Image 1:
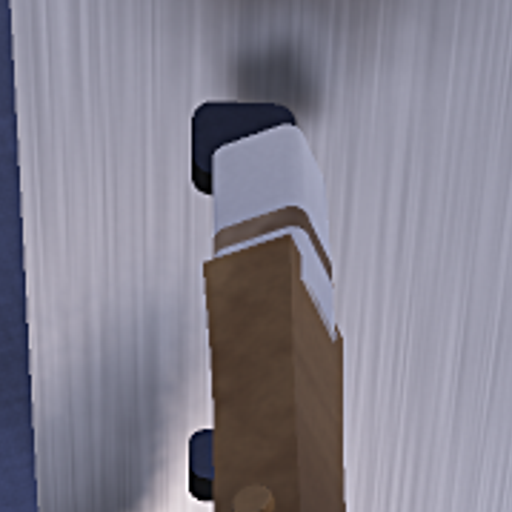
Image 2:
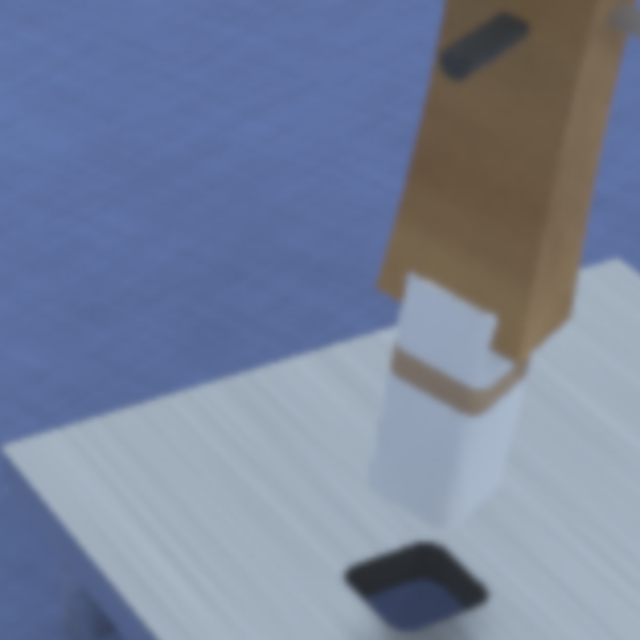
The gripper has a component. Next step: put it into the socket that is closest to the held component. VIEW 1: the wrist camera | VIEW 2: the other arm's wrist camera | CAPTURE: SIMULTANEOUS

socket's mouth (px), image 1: (243, 150)
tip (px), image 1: (269, 169)
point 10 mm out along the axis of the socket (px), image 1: (240, 202)
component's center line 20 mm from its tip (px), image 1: (274, 311)
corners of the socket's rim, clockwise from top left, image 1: (191, 100), (296, 104), (292, 198), (191, 194)
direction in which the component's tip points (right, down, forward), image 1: [-0.02, -0.78, 0.62]
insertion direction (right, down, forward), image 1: [0.02, -0.68, 0.73]
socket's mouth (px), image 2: (416, 585)
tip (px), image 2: (432, 484)
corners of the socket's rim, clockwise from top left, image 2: (333, 570), (433, 535), (500, 599), (397, 638)
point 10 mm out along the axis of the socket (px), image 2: (422, 487)
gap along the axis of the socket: 8 mm
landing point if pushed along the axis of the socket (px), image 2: (427, 560)
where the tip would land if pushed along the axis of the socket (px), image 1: (271, 129)

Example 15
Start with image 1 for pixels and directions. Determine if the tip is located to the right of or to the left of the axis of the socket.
right

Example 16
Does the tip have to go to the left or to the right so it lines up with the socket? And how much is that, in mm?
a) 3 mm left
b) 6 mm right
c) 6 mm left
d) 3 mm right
a

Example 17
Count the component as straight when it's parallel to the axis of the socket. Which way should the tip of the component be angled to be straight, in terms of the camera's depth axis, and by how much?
Away from the camera, 8°

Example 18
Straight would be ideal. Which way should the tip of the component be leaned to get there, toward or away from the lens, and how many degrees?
Away from the lens, 8°

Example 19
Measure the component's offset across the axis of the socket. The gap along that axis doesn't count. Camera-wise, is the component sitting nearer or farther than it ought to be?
nearer

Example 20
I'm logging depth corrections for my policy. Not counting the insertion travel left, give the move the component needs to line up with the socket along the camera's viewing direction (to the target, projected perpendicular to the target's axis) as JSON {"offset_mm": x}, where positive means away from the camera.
{"offset_mm": 2}

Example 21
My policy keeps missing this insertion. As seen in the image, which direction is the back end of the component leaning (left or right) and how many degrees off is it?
Right, 3 degrees

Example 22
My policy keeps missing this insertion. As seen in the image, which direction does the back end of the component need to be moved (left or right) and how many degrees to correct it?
Left, 3 degrees

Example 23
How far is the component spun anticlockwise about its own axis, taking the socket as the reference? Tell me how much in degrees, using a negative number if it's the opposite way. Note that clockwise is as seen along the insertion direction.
24

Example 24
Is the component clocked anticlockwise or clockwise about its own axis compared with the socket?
anticlockwise
